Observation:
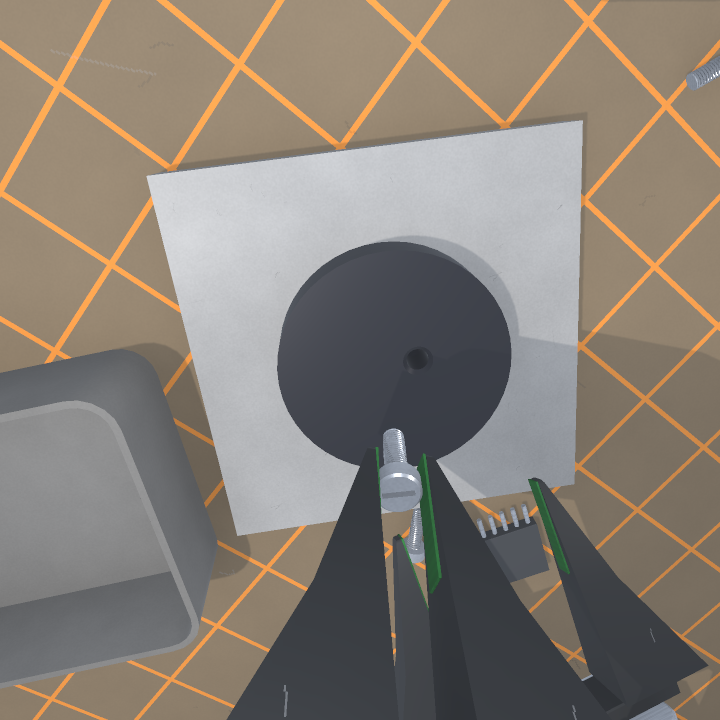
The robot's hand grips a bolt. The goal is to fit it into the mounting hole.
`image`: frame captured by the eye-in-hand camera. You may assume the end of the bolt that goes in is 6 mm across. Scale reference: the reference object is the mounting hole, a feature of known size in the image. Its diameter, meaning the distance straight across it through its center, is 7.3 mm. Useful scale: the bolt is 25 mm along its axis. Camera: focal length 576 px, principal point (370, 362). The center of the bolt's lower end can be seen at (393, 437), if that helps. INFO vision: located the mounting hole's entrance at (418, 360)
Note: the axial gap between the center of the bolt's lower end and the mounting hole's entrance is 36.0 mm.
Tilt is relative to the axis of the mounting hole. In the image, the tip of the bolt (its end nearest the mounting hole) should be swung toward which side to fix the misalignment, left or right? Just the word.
left
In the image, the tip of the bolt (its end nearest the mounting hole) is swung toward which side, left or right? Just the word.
right
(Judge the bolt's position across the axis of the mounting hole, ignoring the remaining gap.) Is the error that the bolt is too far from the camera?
Yes
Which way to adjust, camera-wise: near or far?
Near.
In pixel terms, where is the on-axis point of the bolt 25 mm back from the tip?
(398, 494)
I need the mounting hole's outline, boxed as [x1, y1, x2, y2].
[407, 350, 429, 371]
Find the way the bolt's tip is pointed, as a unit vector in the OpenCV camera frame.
[-0.01, -0.42, 0.91]
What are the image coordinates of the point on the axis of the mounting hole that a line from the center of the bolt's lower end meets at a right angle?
(440, 409)
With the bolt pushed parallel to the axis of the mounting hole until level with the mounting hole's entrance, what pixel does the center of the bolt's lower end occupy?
(379, 384)
